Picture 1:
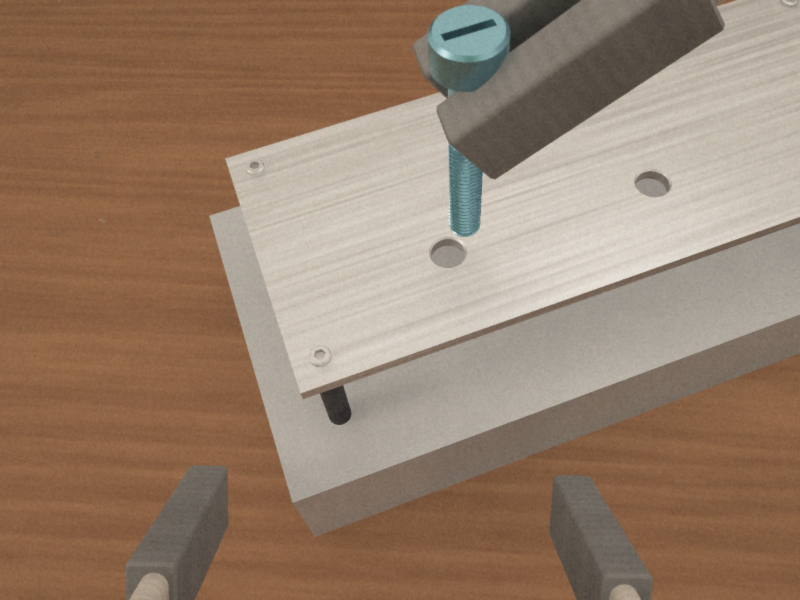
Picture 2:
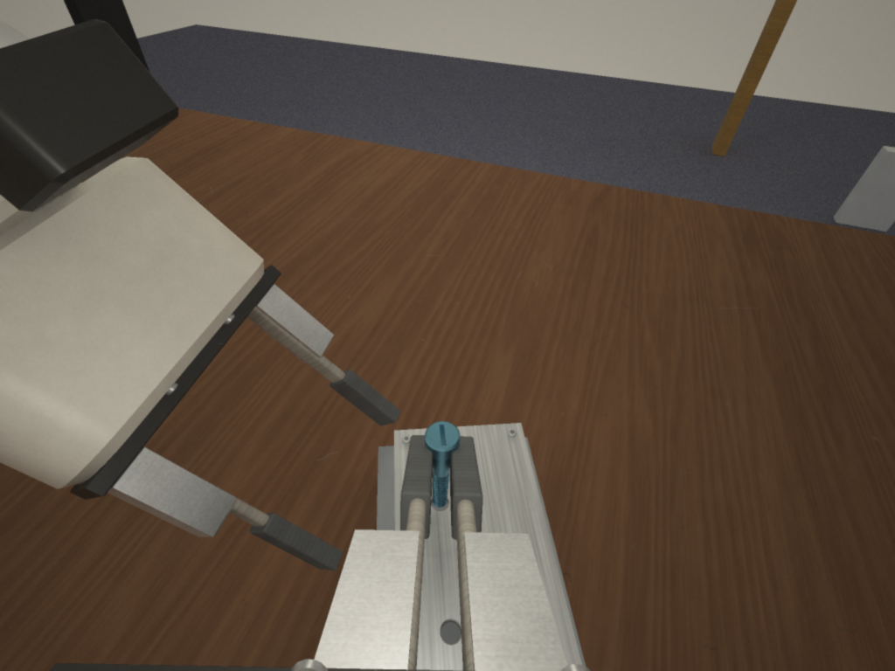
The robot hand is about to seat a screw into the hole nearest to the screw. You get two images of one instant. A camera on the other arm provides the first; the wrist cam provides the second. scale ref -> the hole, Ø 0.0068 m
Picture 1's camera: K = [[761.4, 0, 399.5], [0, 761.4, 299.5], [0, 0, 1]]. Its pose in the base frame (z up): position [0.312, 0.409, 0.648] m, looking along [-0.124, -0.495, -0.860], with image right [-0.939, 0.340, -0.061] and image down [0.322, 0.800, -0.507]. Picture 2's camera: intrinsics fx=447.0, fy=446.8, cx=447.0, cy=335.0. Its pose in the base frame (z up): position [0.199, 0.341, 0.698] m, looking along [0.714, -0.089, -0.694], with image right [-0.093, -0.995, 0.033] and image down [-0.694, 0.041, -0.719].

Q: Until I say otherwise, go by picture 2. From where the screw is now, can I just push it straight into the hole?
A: Not yet. Move the screw 3.2 mm to the far side. Then slide it straight in.
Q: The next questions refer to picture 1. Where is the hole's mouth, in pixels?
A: [448, 252]
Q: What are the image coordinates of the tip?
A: [464, 225]
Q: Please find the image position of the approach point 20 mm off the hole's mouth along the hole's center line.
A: [447, 187]
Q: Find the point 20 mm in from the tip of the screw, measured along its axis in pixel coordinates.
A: [466, 153]
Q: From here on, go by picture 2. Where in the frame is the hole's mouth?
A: [440, 502]
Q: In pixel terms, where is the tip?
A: [439, 500]
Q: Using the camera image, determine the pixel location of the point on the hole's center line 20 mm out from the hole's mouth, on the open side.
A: [441, 477]
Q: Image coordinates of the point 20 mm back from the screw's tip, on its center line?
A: [440, 474]
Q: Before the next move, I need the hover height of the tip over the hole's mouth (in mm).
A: 8.1 mm
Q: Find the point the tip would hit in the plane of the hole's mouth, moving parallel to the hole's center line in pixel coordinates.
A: [439, 509]
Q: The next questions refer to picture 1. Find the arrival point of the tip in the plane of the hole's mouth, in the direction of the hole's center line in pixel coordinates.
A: [464, 249]
